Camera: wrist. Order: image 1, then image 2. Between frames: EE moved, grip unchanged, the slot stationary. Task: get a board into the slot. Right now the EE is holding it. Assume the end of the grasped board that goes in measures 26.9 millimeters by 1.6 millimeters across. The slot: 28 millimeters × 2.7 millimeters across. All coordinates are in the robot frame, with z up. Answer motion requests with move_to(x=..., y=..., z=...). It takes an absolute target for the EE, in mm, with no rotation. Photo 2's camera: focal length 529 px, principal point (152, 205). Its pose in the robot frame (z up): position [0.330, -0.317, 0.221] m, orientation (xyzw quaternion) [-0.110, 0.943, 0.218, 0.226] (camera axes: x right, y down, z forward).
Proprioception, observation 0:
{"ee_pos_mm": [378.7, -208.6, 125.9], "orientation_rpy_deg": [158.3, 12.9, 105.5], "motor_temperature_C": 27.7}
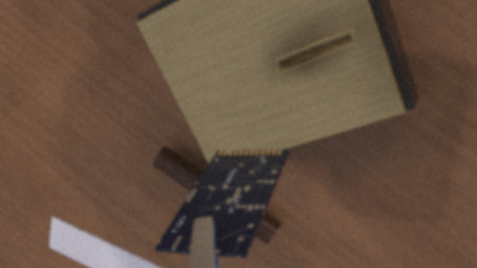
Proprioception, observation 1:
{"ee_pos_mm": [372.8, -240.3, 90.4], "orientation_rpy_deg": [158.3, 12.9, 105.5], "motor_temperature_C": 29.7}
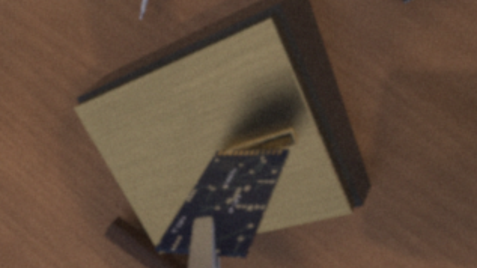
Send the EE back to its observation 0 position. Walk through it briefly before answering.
Now at [372.8, -240.3, 90.4]
Move by [5.9, 31.7, 35.5]
x: 372.8 + 5.9 = 378.7
y: -240.3 + 31.7 = -208.6
z: 90.4 + 35.5 = 125.9
So: move_to(x=378.7, y=-208.6, z=125.9)
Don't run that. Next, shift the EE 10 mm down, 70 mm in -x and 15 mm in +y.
move_to(x=302.8, y=-225.3, z=80.4)
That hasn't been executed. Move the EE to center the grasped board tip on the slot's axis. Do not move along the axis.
move_to(x=372.2, y=-241.1, z=90.5)
